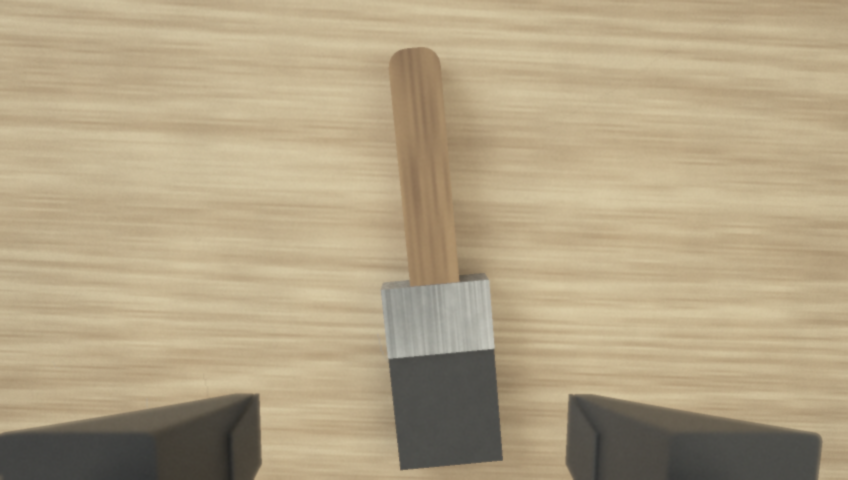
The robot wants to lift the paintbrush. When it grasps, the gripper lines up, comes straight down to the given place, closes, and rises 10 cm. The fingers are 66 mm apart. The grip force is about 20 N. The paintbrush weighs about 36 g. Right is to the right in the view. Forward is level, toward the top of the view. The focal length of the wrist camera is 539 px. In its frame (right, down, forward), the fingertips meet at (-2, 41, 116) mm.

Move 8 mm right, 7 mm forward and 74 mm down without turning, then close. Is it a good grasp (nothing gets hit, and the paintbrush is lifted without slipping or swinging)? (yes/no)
no
